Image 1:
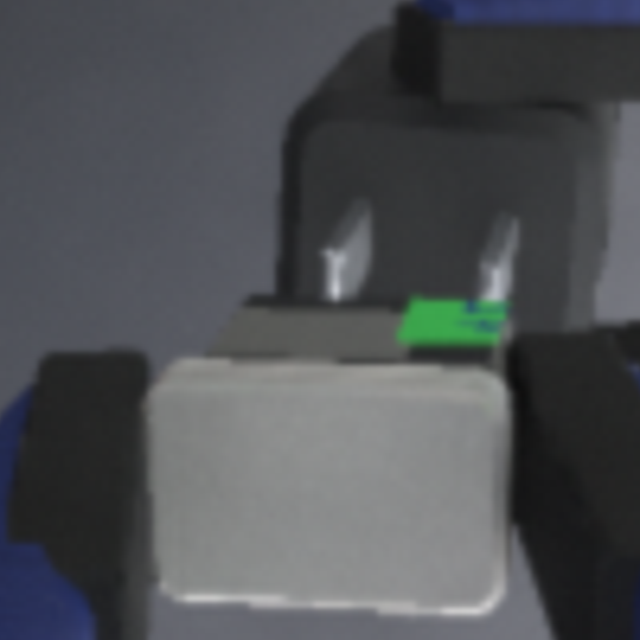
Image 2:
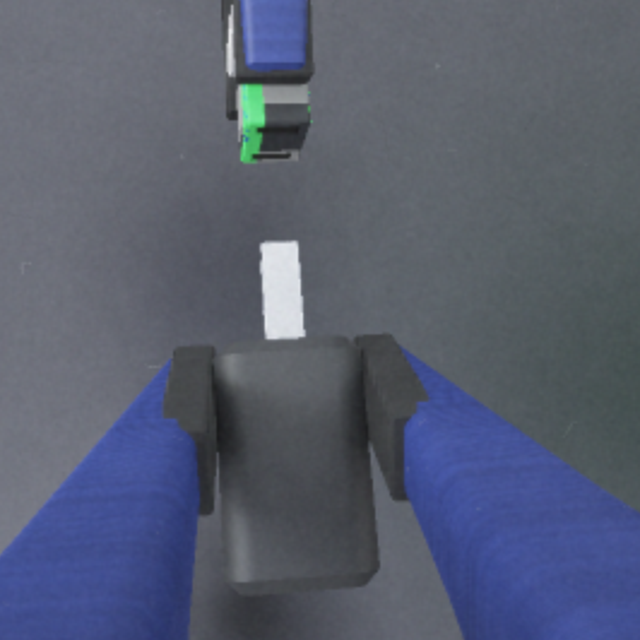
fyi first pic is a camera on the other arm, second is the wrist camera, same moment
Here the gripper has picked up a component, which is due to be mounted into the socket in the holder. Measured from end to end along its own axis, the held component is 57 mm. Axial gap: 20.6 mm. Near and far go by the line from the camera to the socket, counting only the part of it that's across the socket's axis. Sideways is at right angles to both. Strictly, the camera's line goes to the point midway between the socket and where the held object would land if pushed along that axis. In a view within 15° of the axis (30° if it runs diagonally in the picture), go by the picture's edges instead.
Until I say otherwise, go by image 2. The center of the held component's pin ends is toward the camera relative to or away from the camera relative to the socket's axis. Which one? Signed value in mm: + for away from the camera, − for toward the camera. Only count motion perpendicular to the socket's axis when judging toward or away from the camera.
0.8
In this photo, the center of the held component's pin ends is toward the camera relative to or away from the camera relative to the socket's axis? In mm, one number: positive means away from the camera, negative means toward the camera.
0.8
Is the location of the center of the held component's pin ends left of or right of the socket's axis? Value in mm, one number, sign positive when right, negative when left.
-0.6
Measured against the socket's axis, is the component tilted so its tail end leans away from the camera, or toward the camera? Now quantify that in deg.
away, 0.2 degrees
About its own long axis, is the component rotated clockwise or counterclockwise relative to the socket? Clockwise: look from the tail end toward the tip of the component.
counterclockwise
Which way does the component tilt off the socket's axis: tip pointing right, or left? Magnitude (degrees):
0.0 degrees
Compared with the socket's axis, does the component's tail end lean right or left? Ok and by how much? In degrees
0.0 degrees
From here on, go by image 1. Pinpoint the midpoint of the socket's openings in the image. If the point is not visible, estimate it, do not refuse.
(379, 373)
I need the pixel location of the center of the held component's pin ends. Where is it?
(407, 297)
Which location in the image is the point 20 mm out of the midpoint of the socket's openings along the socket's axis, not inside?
(416, 293)
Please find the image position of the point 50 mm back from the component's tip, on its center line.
(472, 157)
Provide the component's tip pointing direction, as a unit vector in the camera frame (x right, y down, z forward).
[-0.17, 0.21, -0.96]
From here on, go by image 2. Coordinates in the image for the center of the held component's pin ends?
(278, 251)
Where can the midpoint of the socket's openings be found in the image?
(274, 143)
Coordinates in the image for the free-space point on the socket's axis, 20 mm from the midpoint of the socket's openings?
(281, 246)
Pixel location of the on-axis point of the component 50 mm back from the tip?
(297, 539)
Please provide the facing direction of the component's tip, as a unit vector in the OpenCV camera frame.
[-0.07, -0.97, 0.24]
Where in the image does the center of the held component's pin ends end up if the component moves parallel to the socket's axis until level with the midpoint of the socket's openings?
(271, 145)
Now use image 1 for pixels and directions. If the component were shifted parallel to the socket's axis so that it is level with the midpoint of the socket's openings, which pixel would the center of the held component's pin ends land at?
(367, 380)
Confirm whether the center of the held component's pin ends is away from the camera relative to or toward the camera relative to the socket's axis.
away
